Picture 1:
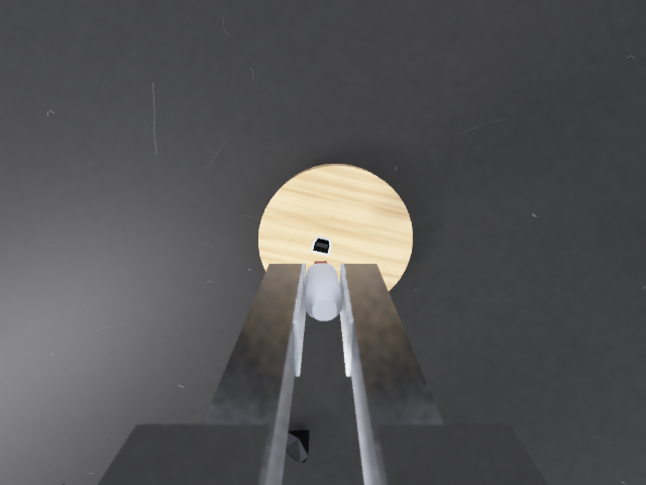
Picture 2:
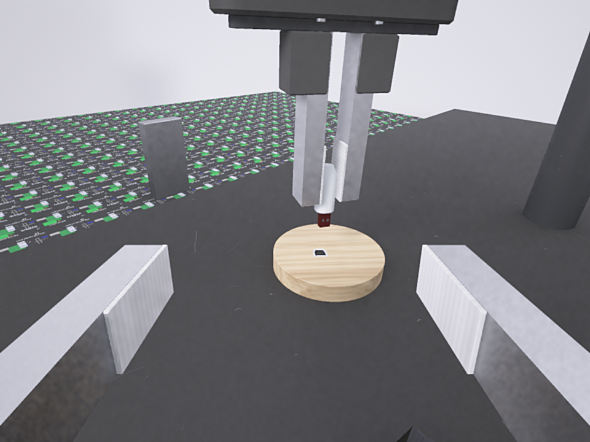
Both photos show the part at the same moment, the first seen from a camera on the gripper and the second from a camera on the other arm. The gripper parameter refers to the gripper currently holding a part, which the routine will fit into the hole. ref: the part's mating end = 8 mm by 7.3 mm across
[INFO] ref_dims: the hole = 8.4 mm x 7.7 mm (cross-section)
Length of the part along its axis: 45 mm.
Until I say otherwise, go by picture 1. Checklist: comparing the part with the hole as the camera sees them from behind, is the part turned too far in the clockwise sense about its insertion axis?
No
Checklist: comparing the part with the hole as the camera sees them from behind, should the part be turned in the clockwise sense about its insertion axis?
Yes
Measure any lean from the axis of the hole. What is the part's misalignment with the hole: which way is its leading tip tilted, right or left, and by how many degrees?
Left, 2 degrees
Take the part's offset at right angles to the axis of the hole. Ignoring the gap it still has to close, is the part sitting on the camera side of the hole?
No
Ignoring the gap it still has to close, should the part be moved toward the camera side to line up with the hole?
Yes
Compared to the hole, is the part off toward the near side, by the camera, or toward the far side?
Toward the far side, 2.5 mm.
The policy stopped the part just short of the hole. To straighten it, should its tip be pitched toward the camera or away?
Its tip should be pitched toward the camera.
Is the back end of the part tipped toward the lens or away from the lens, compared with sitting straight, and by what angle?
Toward the lens, 5°
